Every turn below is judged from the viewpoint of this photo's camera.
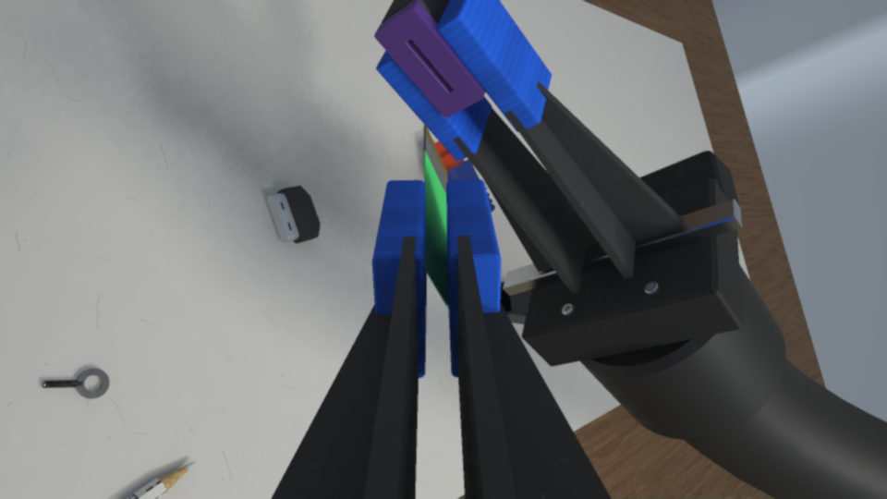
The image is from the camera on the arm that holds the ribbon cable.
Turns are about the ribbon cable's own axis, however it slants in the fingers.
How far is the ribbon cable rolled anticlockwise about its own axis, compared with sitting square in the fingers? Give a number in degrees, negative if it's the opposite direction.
+18
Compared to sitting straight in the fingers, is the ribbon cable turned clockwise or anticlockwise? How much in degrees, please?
Anticlockwise, 18°
